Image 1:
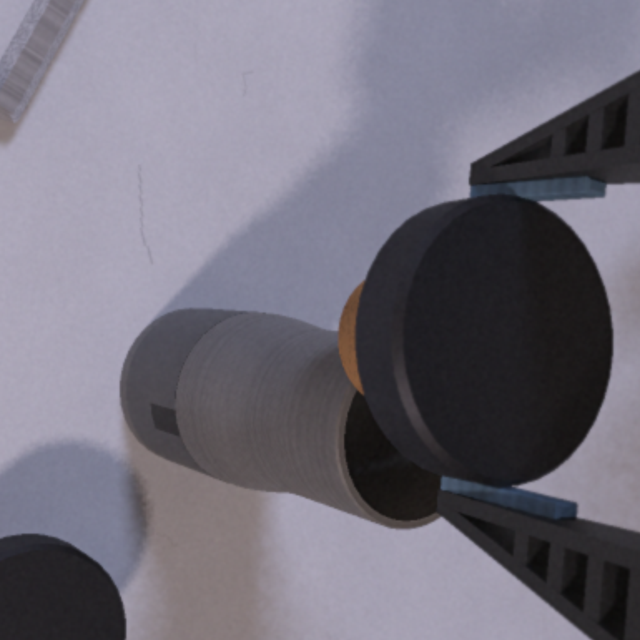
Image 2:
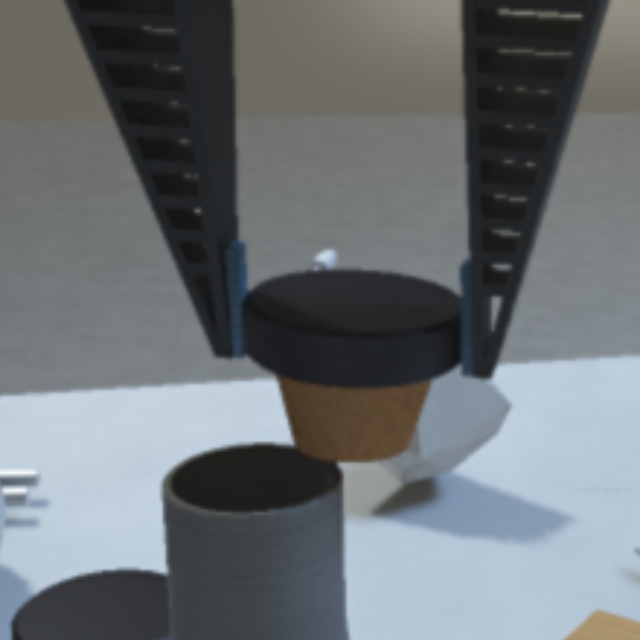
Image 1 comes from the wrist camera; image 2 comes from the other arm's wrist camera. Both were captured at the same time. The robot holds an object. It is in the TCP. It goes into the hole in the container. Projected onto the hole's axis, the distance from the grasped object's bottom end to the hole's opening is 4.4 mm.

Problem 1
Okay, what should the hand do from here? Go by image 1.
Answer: Tilt the object's rear end 3° down in the image and 2° away from the camera, pivoting on its leading end. Move the object 14.5 mm down in the image and 10.4 mm away from the camera. Then push it straight in.
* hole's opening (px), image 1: (414, 434)
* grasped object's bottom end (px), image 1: (394, 337)
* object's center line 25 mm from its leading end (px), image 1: (506, 338)
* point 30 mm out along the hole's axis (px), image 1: (554, 464)
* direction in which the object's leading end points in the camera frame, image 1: [-0.49, 0.06, 0.87]
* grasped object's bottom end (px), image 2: (352, 440)
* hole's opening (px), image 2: (253, 477)
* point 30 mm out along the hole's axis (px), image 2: (246, 315)
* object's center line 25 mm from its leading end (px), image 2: (357, 307)
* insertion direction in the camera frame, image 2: [-0.05, 0.94, 0.33]
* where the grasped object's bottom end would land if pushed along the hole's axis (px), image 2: (352, 462)
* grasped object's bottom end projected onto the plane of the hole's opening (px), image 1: (377, 336)

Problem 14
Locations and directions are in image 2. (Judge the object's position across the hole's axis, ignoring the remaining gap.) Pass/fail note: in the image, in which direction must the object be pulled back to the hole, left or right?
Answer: Left
